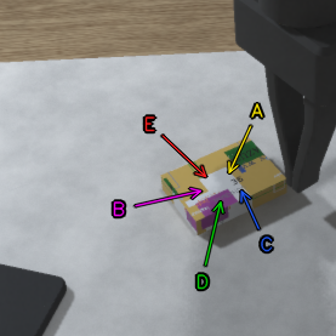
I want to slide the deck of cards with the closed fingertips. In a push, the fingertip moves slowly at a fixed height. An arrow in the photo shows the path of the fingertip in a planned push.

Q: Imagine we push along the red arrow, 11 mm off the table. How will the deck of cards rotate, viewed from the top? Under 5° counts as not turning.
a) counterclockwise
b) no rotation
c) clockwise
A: a
